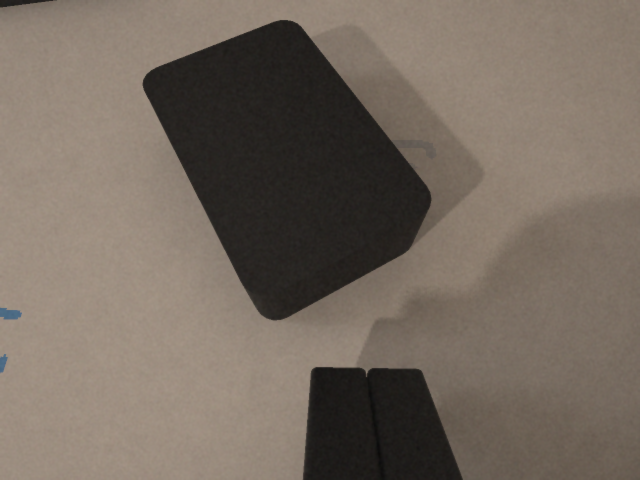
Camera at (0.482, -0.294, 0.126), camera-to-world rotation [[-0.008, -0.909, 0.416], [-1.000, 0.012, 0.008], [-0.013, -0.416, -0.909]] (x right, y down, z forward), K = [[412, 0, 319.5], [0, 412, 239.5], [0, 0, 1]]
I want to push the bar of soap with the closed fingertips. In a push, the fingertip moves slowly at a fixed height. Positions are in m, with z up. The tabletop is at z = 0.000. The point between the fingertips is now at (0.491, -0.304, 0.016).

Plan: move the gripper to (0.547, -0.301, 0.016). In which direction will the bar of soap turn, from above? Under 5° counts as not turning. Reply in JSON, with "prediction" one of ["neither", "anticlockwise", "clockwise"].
{"prediction": "anticlockwise"}

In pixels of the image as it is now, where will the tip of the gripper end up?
(345, 194)

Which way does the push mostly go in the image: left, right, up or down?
up

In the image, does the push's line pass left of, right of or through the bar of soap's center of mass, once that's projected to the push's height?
Right of it
